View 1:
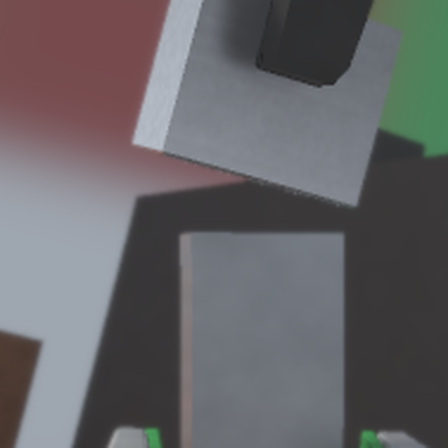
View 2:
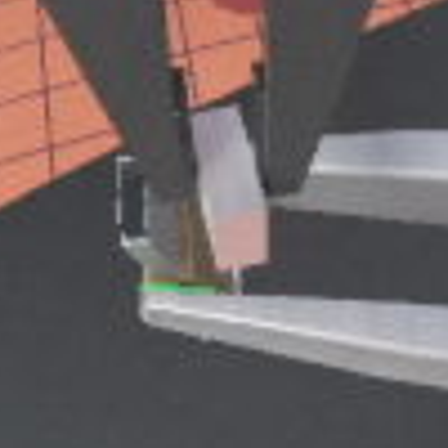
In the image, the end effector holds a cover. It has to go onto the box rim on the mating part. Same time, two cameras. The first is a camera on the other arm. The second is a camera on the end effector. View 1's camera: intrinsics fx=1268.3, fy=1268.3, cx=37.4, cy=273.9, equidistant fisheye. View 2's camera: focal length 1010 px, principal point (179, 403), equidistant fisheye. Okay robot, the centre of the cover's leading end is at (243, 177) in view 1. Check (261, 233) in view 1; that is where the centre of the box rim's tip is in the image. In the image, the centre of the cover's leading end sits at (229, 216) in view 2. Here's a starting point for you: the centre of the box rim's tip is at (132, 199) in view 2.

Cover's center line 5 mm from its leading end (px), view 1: (258, 123)
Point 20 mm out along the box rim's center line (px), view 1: (258, 42)
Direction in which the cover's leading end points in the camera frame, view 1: [-0.26, 0.96, 0.11]
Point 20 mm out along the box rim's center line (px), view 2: (99, 163)
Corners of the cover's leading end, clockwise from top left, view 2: (193, 173), (240, 164), (267, 262), (218, 272)
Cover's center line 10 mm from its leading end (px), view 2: (227, 184)
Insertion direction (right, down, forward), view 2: [0.21, 0.08, 0.97]
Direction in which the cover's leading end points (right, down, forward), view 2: [0.08, 0.34, 0.94]
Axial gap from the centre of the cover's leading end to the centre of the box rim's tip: 4.3 mm
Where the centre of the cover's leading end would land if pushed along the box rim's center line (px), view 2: (233, 223)
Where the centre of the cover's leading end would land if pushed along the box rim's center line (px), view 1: (244, 226)
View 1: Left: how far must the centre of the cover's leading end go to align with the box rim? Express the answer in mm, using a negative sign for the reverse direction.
-1.7
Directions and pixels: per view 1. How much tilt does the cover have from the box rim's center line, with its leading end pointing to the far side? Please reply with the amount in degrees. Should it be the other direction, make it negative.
4
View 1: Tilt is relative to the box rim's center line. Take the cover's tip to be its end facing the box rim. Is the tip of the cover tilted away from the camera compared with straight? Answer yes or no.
yes
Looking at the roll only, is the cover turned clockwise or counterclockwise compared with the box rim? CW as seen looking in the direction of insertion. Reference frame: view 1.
Counterclockwise
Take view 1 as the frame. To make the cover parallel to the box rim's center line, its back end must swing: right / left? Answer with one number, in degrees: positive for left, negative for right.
16
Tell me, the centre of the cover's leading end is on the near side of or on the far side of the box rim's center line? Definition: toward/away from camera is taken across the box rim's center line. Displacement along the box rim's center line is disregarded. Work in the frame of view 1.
Near side
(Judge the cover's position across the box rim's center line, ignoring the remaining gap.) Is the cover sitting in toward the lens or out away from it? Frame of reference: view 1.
in
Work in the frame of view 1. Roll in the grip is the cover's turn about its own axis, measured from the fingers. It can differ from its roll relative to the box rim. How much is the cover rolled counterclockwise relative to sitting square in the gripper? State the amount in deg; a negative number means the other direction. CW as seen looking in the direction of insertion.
9
